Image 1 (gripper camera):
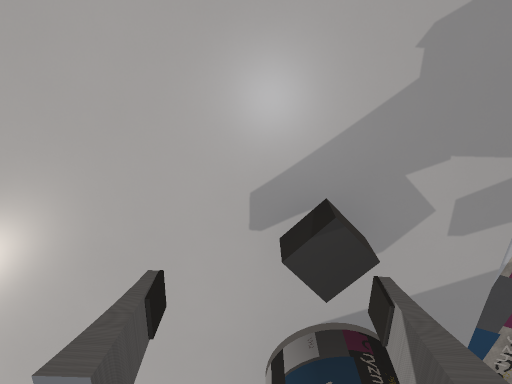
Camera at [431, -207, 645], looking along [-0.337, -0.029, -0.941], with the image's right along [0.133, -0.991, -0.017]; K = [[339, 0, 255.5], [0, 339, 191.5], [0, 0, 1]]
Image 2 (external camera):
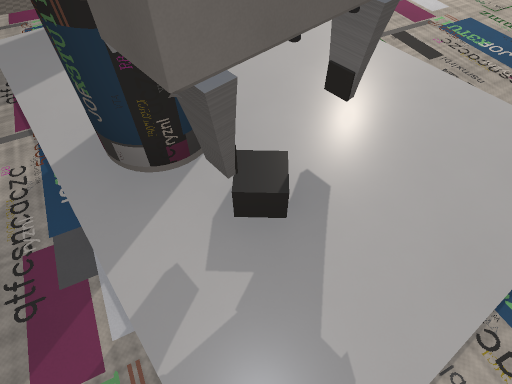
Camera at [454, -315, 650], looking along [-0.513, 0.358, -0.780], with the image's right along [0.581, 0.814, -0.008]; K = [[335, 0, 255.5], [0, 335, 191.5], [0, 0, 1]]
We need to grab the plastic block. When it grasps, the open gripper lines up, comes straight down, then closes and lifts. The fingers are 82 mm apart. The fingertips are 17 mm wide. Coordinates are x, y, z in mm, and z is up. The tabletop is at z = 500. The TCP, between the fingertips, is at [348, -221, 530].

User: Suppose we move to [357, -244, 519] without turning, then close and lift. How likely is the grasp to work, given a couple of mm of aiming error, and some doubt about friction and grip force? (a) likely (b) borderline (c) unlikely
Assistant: b
